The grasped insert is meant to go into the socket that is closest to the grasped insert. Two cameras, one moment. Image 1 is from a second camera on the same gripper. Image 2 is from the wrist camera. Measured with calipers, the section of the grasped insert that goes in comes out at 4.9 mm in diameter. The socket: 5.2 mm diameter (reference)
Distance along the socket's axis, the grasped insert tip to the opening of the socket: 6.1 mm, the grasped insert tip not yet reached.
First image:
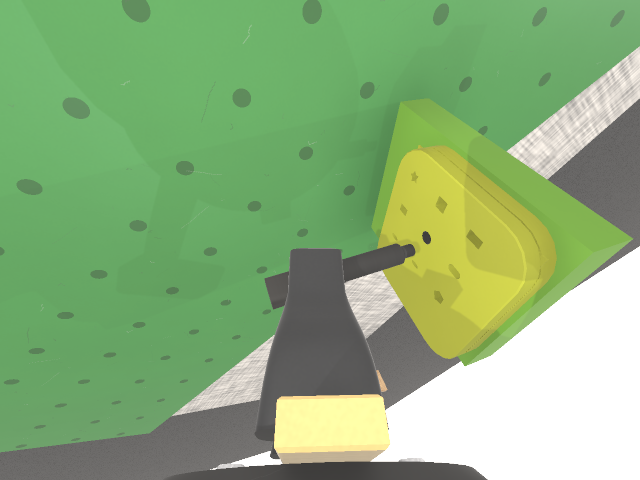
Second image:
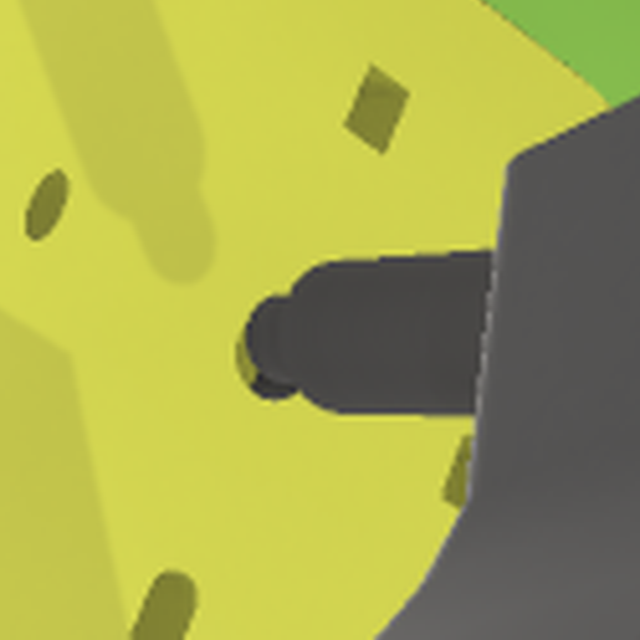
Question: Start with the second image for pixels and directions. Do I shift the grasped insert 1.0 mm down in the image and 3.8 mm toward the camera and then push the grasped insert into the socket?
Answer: Not yet. That move goes the wrong way. Shift the grasped insert 1.0 mm down in the image and 3.8 mm away from the camera. Then slide it straight in.
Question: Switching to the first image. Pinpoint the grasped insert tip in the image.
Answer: [411, 249]
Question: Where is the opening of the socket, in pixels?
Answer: [426, 237]
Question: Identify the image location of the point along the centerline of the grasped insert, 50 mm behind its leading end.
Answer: [287, 287]
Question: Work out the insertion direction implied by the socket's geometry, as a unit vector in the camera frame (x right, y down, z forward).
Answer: [0.94, -0.23, 0.26]
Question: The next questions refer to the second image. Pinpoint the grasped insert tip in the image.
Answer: [281, 338]
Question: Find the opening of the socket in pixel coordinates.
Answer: [274, 355]
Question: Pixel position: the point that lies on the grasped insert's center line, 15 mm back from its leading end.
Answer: [454, 334]
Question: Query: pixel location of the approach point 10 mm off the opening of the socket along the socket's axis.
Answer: [383, 354]
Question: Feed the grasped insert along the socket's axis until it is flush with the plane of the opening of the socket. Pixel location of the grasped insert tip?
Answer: [217, 339]
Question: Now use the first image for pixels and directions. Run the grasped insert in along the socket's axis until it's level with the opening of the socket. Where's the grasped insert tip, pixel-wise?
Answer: [425, 246]
